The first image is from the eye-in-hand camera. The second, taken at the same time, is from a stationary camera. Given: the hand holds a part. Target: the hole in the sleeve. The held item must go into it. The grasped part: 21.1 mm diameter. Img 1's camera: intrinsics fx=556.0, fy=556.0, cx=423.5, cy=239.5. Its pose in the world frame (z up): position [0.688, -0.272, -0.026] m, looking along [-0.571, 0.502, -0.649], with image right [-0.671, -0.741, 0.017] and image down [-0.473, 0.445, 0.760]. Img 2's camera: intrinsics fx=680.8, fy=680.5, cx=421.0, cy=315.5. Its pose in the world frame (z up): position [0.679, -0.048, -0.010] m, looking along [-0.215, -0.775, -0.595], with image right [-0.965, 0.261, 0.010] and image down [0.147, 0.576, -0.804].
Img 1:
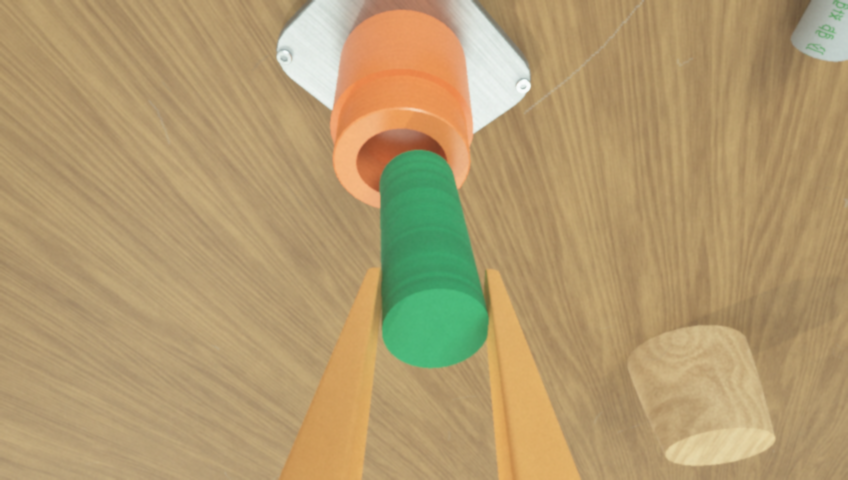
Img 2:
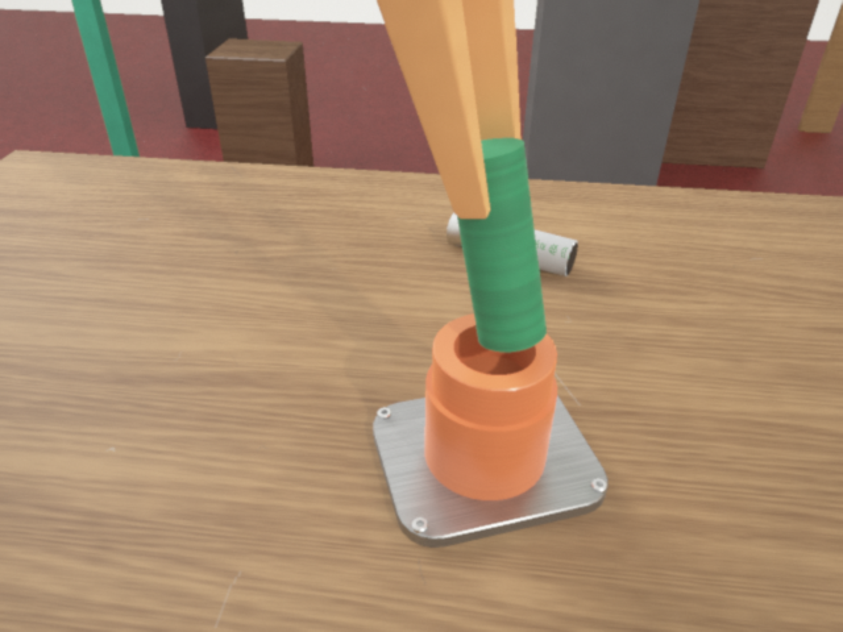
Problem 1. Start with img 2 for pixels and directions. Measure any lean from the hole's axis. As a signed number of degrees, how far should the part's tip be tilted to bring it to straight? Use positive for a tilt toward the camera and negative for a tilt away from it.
-7.7°

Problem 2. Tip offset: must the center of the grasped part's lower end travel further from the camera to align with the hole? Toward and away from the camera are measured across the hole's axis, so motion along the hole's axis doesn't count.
no

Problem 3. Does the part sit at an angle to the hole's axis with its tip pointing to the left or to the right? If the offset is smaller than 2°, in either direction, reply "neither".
right

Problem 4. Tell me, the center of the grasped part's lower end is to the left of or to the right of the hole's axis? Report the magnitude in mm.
right, 4.9 mm

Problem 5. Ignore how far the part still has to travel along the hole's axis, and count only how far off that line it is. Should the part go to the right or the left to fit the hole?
It should go to the left.
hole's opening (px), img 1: (401, 165)
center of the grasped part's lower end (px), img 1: (417, 184)
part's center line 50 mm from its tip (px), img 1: (432, 303)
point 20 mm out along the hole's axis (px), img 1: (401, 217)
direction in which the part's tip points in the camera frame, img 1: [-0.07, -0.57, 0.82]
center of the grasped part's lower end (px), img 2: (512, 334)
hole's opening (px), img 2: (494, 348)
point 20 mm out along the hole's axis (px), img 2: (499, 294)
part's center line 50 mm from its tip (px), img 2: (488, 177)
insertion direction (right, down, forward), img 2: [-0.01, 0.80, 0.59]
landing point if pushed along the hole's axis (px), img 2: (511, 344)
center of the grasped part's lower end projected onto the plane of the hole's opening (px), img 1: (417, 174)
